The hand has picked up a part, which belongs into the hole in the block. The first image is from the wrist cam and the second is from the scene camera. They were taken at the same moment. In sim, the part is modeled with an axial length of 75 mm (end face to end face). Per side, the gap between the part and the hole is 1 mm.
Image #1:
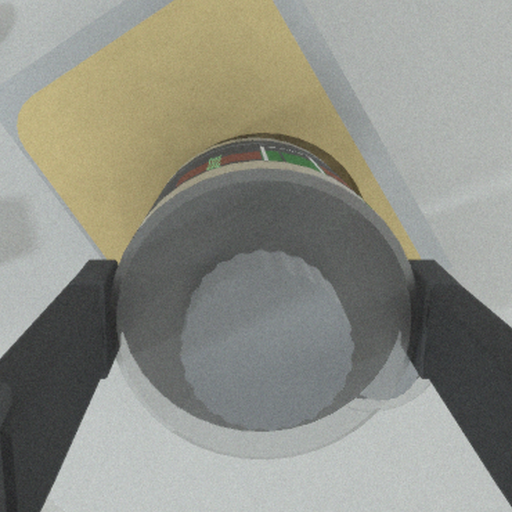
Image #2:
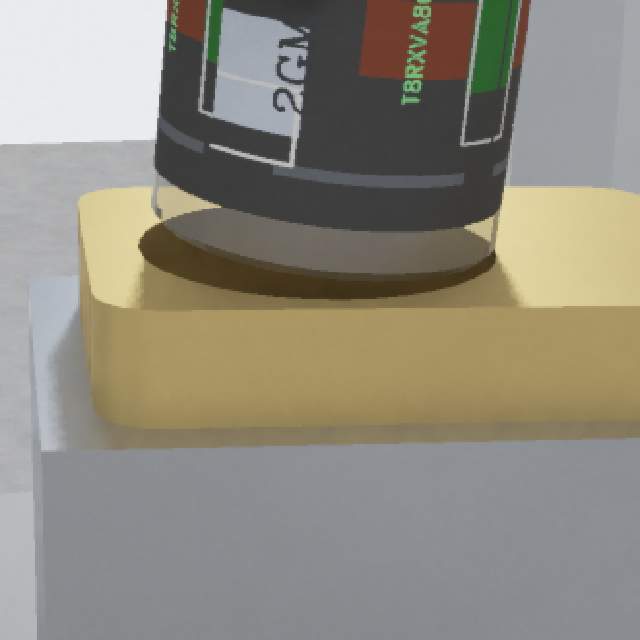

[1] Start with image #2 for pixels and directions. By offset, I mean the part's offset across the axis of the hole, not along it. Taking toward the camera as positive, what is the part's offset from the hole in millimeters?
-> -2.4 mm

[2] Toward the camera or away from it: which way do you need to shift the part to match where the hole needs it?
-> Toward

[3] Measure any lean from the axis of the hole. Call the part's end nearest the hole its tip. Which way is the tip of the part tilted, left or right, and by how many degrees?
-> Left, 5 degrees

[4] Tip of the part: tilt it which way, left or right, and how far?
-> 5° to the right

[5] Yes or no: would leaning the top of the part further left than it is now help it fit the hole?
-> yes

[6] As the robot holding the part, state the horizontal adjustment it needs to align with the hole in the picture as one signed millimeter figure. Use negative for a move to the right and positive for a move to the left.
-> +0.9 mm
